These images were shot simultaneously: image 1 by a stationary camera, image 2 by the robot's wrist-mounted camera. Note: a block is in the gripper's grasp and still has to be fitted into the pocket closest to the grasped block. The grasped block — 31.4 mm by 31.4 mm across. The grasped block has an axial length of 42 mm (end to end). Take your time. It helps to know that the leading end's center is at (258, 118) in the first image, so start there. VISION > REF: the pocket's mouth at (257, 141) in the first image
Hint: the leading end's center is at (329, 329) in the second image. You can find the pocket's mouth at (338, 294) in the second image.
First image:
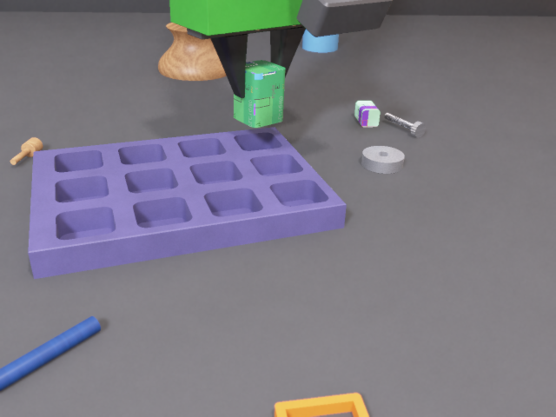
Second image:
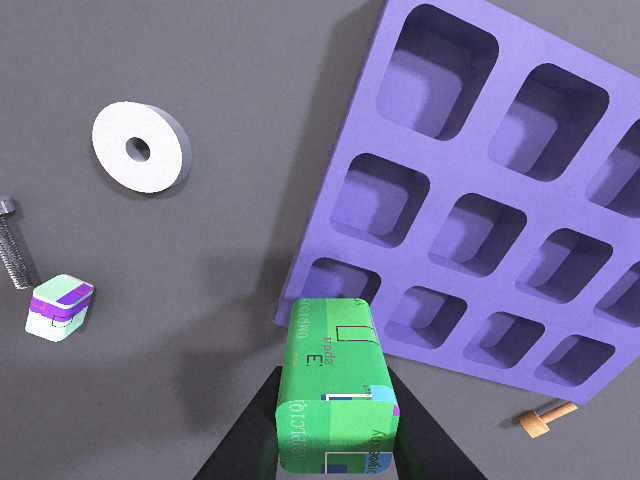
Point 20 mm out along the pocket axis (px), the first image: (257, 118)
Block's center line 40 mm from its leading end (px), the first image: (259, 69)
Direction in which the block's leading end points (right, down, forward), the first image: [-0.04, 0.87, 0.49]
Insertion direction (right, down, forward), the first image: [-0.03, 0.87, 0.49]
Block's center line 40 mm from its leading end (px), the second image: (335, 431)
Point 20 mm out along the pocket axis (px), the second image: (342, 323)
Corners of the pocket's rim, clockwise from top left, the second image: (315, 253), (385, 275), (357, 330), (293, 312)
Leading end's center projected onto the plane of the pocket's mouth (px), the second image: (327, 305)
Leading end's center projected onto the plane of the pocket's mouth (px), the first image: (257, 137)

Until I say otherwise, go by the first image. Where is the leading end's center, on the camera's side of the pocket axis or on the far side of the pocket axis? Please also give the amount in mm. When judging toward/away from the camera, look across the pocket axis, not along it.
Far side, 7.7 mm

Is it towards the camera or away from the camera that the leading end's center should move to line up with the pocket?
Towards

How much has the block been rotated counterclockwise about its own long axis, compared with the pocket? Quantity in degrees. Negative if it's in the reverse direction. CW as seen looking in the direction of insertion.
19

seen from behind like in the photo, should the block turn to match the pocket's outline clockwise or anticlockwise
clockwise

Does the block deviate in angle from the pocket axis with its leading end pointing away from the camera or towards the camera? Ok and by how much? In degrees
0°

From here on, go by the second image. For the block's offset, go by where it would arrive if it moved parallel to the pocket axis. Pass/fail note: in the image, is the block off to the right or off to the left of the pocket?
Off to the left

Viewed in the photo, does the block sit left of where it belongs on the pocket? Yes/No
Yes
